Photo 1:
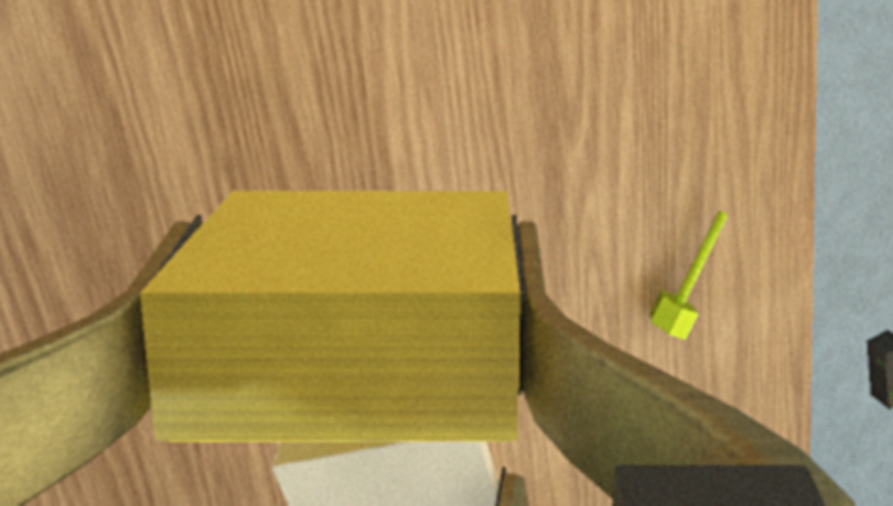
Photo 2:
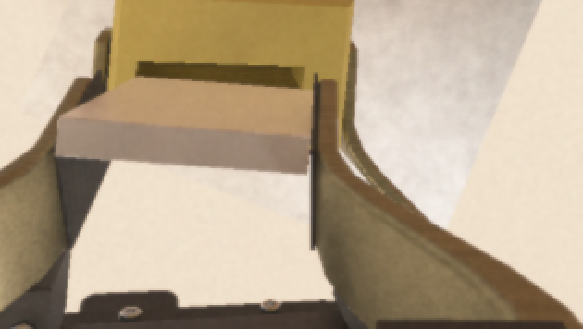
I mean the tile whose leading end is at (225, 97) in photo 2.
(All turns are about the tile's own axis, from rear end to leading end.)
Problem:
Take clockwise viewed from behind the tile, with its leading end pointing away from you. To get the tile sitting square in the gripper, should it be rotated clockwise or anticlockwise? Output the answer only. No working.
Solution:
anticlockwise
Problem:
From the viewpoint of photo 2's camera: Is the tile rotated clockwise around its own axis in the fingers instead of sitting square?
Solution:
yes
